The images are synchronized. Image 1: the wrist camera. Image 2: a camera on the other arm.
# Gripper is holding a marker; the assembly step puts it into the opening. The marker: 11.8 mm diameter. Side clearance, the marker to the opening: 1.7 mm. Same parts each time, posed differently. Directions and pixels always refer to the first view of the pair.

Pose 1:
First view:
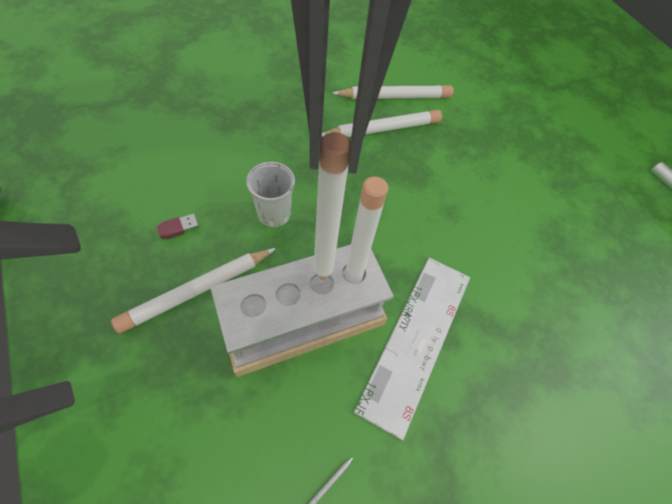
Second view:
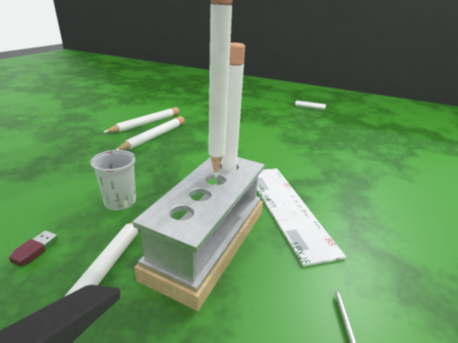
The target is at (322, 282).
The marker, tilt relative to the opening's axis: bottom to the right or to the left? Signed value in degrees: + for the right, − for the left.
0
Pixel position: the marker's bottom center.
(322, 281)
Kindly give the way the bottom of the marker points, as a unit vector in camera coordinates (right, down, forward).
[-0.07, 0.49, 0.87]
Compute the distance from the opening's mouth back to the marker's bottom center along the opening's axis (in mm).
1.7 mm

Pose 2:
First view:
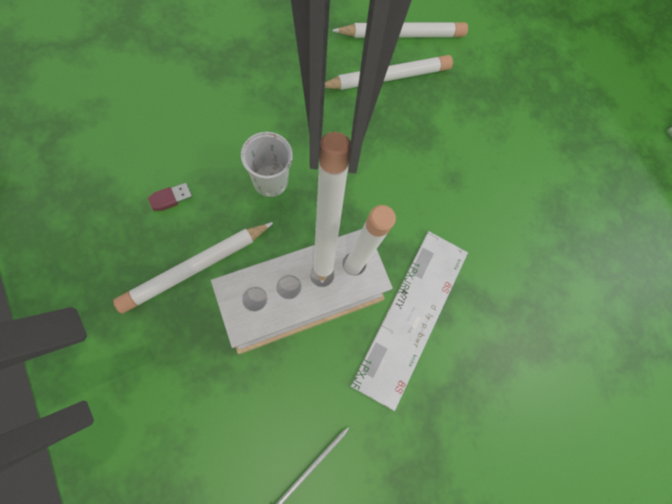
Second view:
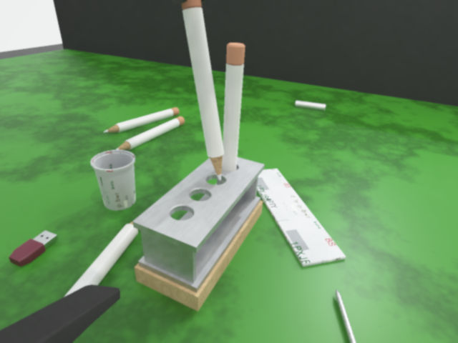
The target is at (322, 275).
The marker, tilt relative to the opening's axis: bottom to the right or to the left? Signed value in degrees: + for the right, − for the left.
1
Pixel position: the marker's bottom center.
(322, 281)
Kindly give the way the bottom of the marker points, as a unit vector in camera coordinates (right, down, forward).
[-0.07, 0.49, 0.87]
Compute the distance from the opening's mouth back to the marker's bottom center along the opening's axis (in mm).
1.3 mm

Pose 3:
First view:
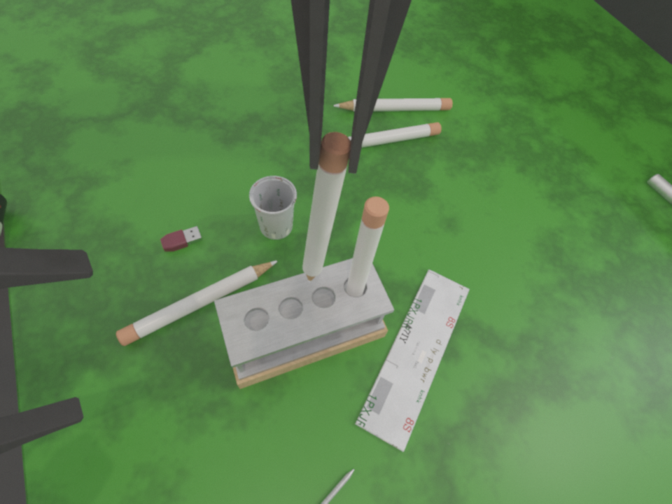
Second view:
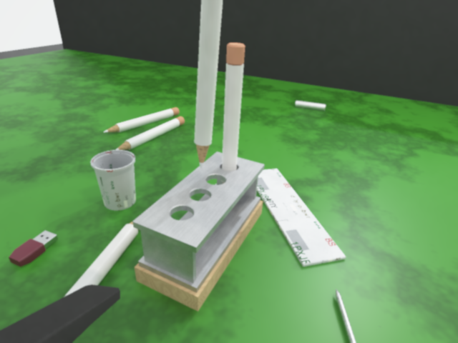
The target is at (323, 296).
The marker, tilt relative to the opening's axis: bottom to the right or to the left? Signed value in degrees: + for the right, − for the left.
-4
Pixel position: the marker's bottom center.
(309, 281)
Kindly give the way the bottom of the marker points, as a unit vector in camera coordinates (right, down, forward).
[-0.14, 0.48, 0.86]
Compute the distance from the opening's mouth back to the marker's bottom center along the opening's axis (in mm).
10.7 mm
